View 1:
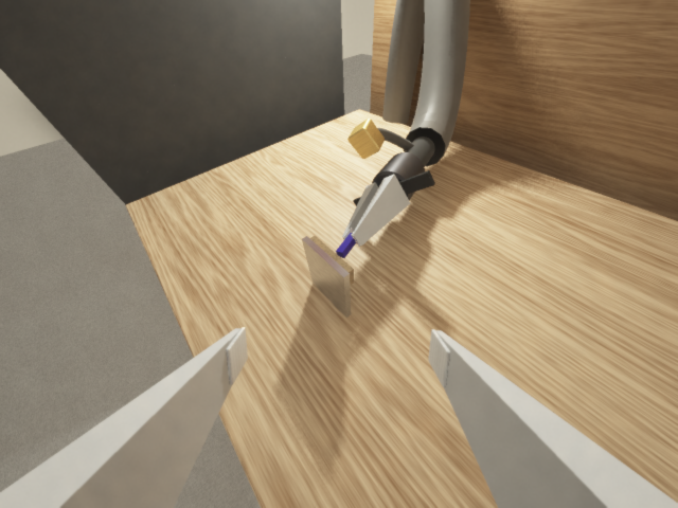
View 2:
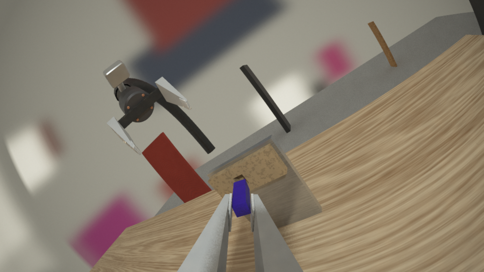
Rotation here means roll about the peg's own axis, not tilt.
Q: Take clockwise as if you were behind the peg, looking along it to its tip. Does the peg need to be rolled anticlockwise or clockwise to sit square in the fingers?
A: Clockwise
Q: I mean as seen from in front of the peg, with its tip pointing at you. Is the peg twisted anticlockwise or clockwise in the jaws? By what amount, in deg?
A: Clockwise, 21°
